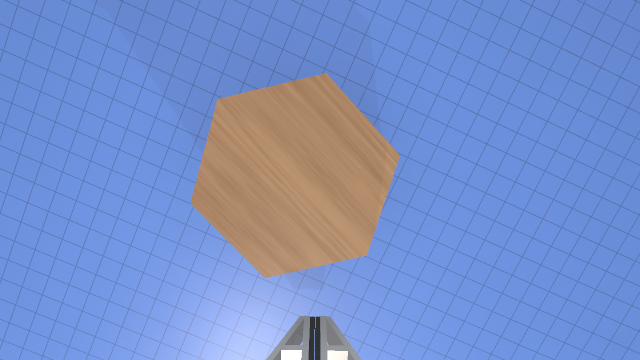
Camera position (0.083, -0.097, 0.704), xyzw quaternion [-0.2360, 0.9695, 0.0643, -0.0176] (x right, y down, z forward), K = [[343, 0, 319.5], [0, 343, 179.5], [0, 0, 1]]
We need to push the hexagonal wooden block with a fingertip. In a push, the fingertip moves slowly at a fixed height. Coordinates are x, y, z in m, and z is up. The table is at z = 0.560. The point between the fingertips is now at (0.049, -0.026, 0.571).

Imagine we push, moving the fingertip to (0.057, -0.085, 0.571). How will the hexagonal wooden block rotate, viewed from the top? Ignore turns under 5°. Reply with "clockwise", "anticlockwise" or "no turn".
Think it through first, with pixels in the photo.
The push goes from (315, 325) to (365, 190).
In the photo, it goes mostly up.
The center of mass is at (297, 174).
The push's line passes right of the center of mass.
Pushing up, right of the center of mass, turns it counterclockwise.
Answer: anticlockwise
